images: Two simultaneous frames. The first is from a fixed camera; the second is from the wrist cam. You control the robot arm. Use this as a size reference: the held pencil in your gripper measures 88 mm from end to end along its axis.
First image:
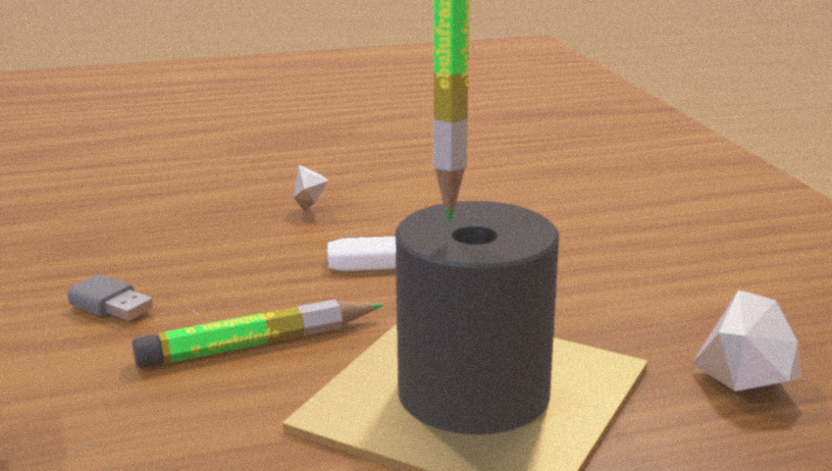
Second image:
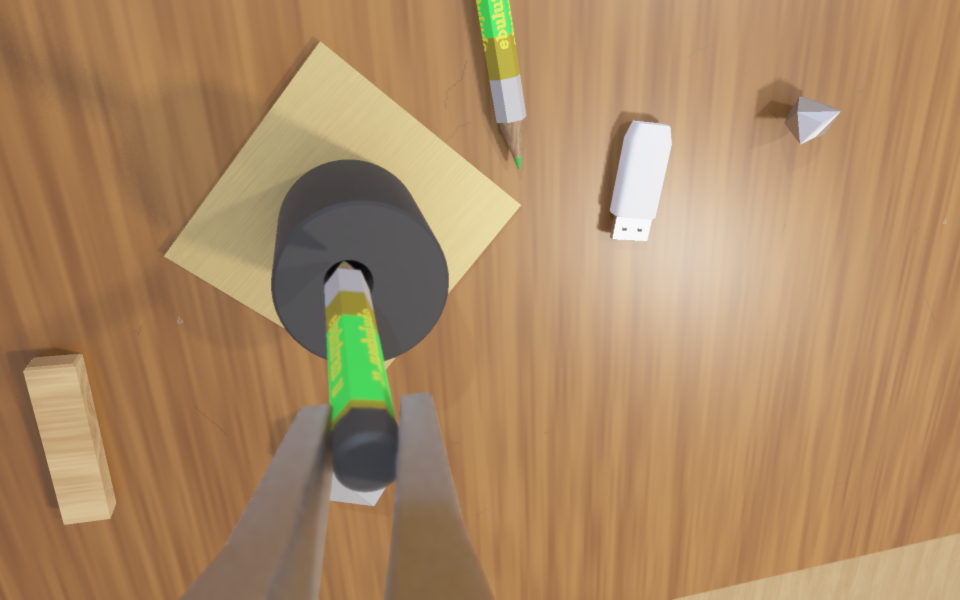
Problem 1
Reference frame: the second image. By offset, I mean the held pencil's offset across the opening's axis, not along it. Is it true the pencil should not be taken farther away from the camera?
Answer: No
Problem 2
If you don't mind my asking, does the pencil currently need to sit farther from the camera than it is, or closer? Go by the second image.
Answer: farther
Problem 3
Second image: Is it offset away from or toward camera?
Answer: Toward
